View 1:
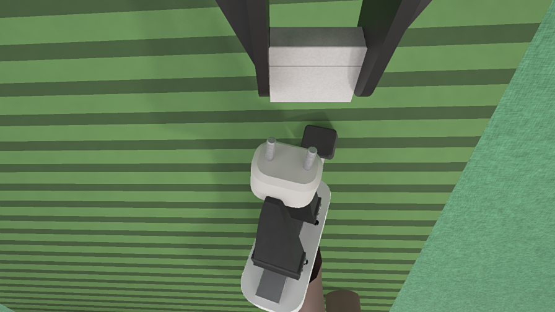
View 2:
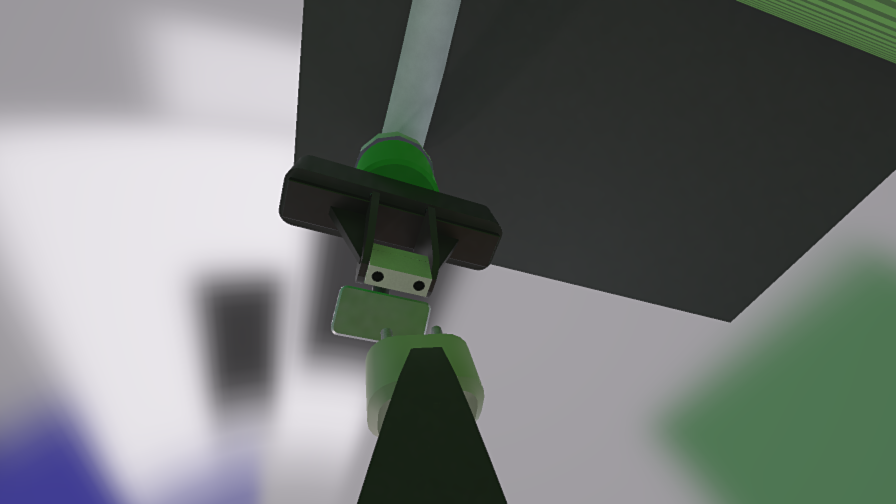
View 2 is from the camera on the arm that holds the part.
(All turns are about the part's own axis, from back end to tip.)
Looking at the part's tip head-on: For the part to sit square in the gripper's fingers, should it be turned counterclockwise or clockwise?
clockwise
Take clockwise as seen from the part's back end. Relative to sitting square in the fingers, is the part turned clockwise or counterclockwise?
clockwise
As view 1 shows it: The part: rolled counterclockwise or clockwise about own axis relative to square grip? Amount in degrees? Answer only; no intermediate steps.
counterclockwise, 6 degrees
